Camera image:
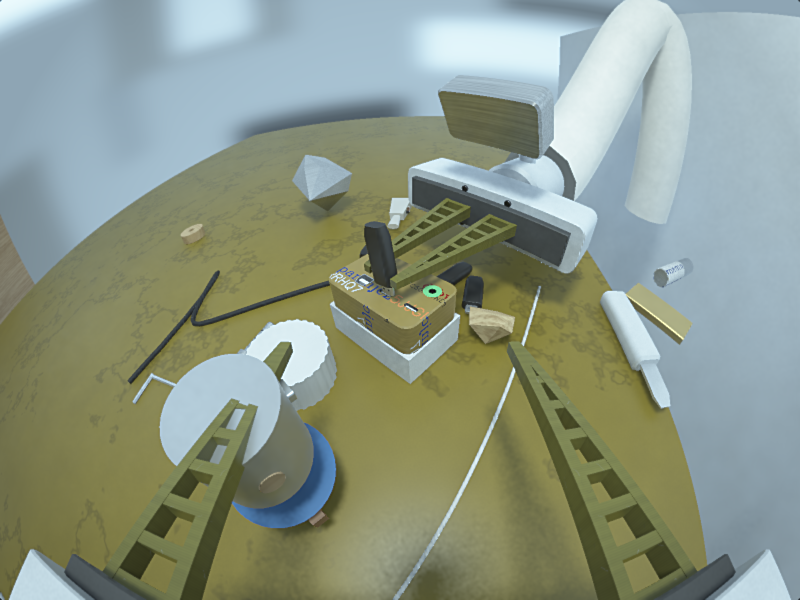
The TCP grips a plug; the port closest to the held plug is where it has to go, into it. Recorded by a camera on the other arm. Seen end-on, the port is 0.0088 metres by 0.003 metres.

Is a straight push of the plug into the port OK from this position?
Not yet. Swing the plug's upper end 5 degrees to the right and 6 degrees nearer to the camera, pivoting on its tip. Shift the plug 1.6 mm to the left and 1.7 mm further from the camera. Then slide it straight in.
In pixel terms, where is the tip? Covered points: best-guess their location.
(389, 293)
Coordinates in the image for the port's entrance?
(385, 292)
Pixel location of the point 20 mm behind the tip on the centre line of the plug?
(382, 259)
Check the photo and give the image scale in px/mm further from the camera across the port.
1.2
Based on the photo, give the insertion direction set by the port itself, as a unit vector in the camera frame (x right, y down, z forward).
[0.06, 0.76, 0.64]
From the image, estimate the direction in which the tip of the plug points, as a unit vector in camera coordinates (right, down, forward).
[0.16, 0.82, 0.56]
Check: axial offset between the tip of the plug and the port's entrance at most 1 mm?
yes
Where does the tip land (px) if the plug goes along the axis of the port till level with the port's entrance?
(389, 294)
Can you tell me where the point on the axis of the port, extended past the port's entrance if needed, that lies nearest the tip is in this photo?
(385, 291)
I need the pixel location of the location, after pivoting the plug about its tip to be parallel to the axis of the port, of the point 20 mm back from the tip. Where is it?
(385, 261)
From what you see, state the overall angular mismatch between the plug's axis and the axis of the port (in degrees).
8
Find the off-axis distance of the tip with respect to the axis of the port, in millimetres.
2.4
